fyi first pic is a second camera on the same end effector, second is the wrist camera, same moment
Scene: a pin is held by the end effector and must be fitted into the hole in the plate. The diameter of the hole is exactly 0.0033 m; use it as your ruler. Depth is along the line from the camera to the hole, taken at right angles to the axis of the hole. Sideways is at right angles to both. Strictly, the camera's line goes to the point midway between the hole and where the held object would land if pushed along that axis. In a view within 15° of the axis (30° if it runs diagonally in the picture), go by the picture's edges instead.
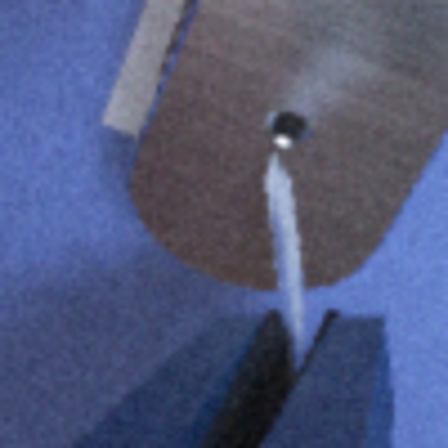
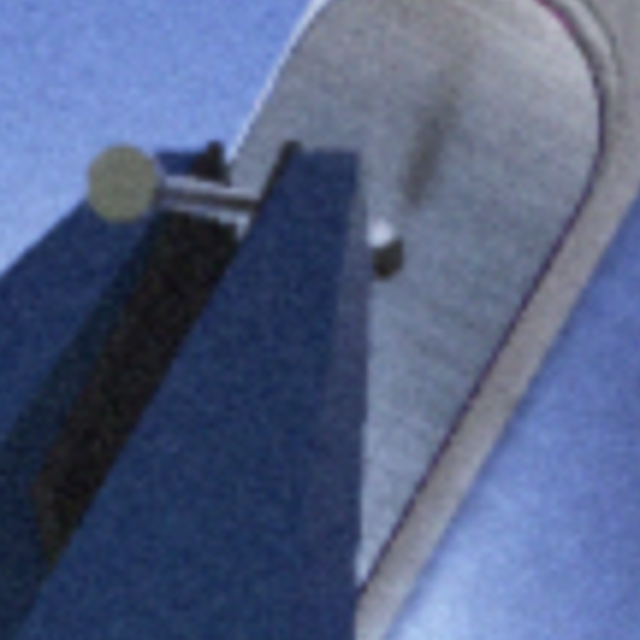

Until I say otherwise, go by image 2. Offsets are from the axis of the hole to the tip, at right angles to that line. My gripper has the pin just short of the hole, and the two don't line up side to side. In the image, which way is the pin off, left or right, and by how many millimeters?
Right, 1.3 mm

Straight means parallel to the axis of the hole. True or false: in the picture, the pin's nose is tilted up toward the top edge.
False

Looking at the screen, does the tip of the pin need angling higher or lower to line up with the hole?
Higher

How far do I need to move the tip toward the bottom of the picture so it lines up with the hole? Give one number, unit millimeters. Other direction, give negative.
1.5

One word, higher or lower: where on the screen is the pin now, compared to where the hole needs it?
higher

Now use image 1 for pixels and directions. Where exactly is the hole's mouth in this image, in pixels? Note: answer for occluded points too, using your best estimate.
[289, 128]

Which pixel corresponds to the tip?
[274, 152]

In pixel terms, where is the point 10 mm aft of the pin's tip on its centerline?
[287, 255]

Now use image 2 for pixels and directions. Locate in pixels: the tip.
[392, 236]

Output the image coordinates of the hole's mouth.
[377, 254]

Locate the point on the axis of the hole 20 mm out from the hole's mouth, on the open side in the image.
[312, 316]

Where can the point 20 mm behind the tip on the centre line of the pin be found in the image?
[258, 209]

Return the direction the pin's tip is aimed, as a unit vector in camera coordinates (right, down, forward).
[0.22, 0.07, 0.97]

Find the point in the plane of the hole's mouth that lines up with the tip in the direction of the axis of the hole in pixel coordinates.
[396, 233]

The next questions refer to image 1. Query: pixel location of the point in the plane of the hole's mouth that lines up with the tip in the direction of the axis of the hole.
[277, 142]

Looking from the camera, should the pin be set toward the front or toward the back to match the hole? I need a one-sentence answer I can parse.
It should be set toward the front.

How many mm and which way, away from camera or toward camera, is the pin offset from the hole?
1.9 mm away from the camera.
